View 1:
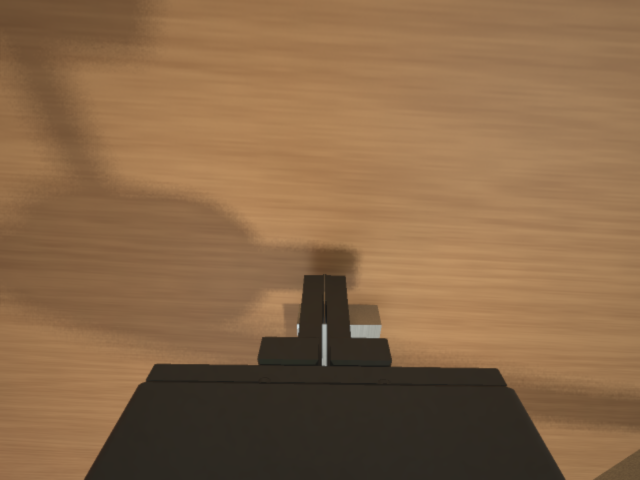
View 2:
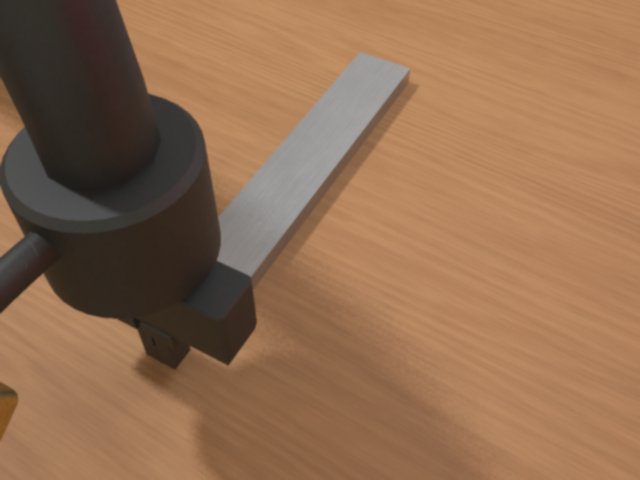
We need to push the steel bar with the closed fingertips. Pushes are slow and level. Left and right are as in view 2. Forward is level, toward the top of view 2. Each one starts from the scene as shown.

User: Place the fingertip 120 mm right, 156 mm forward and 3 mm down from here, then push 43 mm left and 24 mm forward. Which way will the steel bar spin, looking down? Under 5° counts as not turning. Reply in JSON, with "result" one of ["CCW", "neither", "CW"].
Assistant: {"result": "CCW"}

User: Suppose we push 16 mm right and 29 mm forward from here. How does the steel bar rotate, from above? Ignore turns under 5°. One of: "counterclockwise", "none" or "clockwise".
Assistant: none

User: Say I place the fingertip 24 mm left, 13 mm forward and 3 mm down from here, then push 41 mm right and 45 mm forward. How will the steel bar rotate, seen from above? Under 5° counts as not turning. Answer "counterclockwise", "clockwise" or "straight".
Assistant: straight

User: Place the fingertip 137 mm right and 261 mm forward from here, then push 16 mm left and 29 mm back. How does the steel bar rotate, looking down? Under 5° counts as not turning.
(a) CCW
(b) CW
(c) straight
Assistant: c

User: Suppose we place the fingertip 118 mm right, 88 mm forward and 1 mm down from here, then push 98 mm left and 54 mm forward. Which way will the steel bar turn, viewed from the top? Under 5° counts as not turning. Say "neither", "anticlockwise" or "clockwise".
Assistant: clockwise

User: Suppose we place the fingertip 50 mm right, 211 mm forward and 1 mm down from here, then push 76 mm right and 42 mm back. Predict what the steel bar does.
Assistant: It slides, and turns clockwise by about 25° (seen from above).
